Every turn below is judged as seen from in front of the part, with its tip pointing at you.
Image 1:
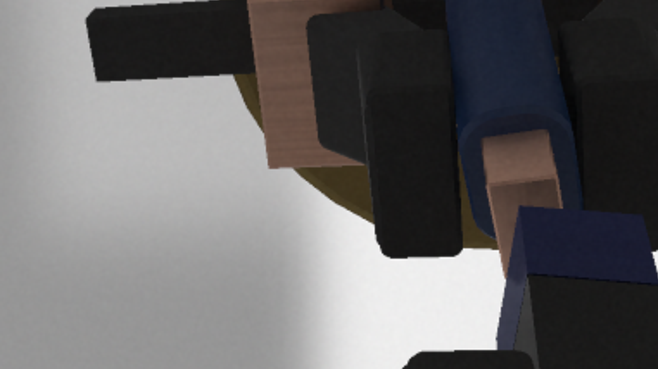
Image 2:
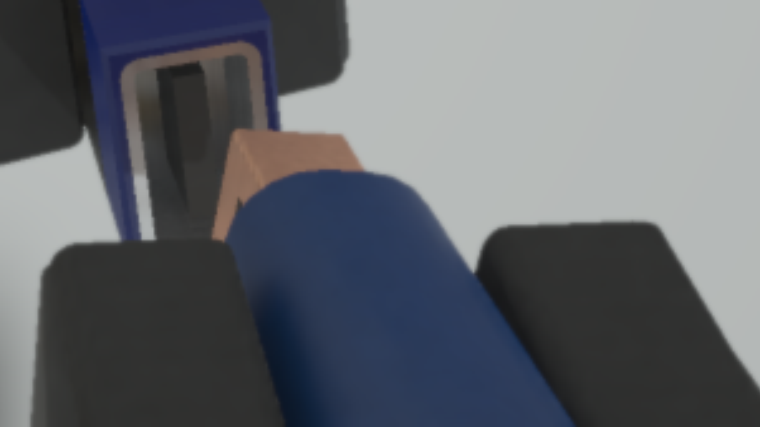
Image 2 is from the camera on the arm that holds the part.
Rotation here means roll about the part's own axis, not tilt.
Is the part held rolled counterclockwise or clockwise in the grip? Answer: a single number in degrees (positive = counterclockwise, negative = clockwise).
6
